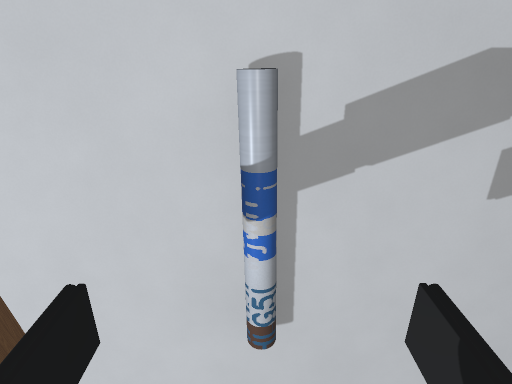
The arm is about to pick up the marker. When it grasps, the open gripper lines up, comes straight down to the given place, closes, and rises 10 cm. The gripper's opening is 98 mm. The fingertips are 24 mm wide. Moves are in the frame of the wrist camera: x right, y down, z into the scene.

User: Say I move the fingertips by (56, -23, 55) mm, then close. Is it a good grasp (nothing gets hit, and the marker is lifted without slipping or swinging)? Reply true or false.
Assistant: false
